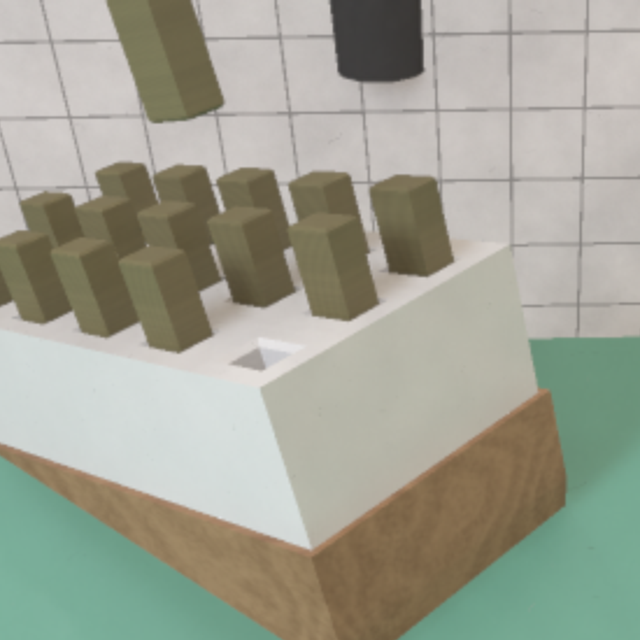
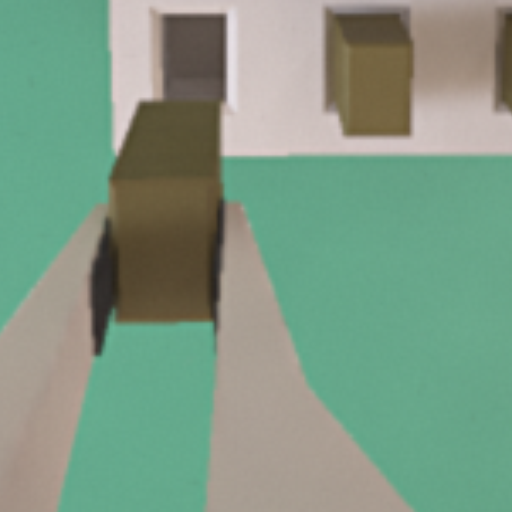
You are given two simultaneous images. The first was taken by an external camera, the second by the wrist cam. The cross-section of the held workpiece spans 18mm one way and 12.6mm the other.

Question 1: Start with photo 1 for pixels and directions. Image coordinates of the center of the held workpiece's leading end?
(187, 115)
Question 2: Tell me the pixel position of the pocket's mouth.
(259, 353)
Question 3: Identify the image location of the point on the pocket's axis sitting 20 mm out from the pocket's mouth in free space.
(239, 289)
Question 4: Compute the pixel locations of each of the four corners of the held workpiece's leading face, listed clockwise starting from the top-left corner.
(154, 123), (186, 111), (221, 107), (189, 120)
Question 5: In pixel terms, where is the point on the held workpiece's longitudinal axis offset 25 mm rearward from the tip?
(153, 15)
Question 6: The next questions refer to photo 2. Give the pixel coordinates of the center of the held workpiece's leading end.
(181, 155)
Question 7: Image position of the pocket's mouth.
(193, 60)
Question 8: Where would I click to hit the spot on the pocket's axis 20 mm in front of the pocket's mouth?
(189, 83)
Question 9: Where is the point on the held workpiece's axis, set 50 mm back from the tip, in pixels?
(164, 246)
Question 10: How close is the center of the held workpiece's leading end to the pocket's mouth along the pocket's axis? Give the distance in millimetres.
68.2 mm
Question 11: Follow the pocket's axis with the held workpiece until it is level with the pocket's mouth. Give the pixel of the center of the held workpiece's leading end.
(197, 63)
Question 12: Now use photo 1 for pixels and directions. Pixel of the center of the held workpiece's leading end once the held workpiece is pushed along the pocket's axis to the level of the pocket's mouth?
(262, 352)
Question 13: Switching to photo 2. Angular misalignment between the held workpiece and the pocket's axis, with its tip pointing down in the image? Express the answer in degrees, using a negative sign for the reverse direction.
3
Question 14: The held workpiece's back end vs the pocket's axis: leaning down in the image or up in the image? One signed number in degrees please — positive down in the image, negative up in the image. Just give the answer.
-3
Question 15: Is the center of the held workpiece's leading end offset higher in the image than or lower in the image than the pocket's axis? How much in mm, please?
Lower, 0.5 mm
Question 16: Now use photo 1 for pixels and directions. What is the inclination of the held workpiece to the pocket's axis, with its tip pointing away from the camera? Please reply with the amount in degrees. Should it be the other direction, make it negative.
-3
